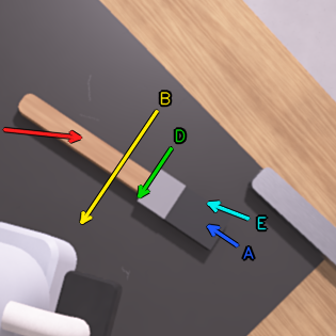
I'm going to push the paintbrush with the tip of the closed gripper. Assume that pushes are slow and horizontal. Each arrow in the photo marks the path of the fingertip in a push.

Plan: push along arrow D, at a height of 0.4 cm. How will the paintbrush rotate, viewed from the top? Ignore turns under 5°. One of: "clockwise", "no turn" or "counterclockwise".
clockwise
